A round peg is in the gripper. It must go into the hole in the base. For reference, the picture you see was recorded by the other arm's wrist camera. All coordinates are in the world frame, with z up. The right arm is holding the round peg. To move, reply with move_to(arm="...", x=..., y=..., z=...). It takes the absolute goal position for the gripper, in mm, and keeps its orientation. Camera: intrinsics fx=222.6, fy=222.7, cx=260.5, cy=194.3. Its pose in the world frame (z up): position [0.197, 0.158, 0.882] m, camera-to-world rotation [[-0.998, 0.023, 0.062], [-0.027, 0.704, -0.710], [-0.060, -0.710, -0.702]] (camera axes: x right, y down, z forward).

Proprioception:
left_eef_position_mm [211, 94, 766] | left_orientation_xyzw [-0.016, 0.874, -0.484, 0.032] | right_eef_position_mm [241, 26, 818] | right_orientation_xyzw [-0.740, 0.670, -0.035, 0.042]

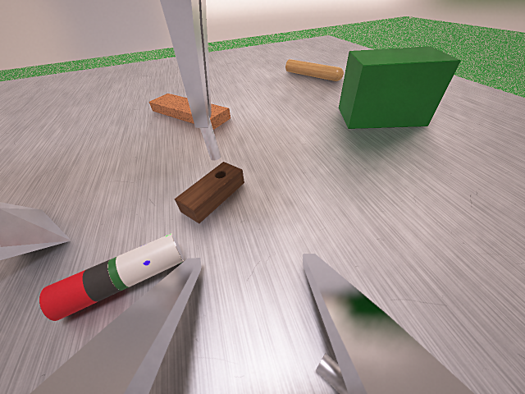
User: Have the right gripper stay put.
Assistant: move_to(arm="right", x=241, y=26, z=818)
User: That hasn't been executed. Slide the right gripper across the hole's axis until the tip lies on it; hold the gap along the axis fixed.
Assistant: move_to(arm="right", x=240, y=27, z=818)
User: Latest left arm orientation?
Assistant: [-0.016, 0.874, -0.484, 0.032]
